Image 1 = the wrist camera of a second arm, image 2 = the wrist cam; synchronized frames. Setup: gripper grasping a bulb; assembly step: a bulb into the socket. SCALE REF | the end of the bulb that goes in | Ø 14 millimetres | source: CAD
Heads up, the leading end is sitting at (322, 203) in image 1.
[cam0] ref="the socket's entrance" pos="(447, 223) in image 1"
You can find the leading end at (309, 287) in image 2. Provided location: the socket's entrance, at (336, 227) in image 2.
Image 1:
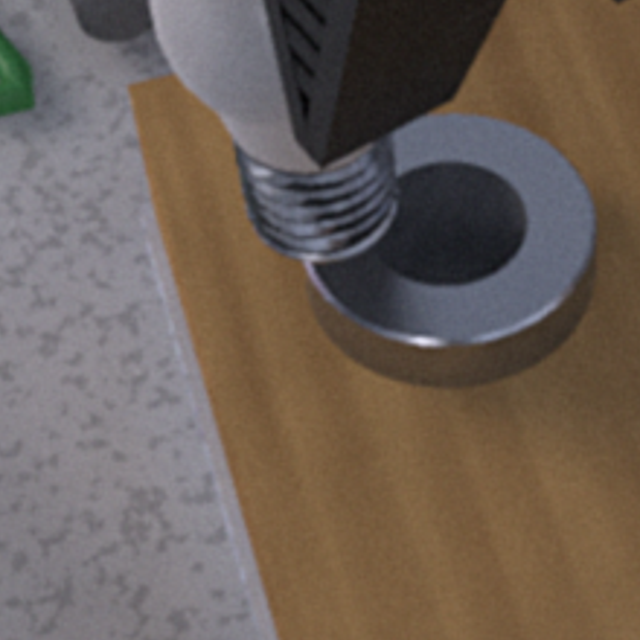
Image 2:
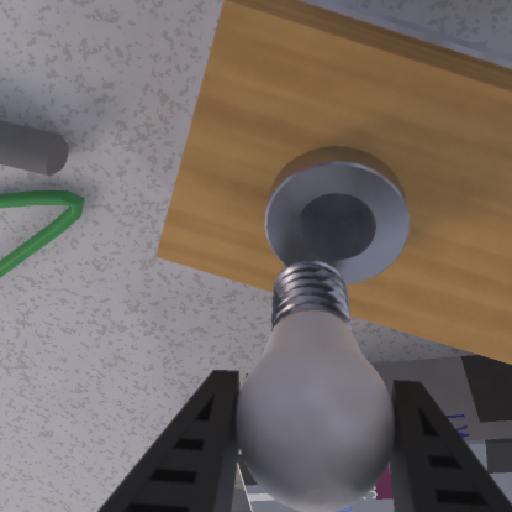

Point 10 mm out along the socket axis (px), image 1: (443, 152)
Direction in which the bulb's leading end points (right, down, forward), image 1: [0.03, 0.53, 0.85]
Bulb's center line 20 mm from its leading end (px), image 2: (312, 371)
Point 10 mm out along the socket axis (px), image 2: (337, 258)
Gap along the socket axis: 5.2 mm
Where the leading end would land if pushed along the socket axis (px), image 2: (310, 270)
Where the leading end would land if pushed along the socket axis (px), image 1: (327, 239)
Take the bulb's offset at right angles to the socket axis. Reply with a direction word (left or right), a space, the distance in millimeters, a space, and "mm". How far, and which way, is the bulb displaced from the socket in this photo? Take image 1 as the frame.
left 11.1 mm
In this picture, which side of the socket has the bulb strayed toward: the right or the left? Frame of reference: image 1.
It has strayed toward the left.
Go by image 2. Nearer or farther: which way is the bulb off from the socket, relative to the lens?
Farther
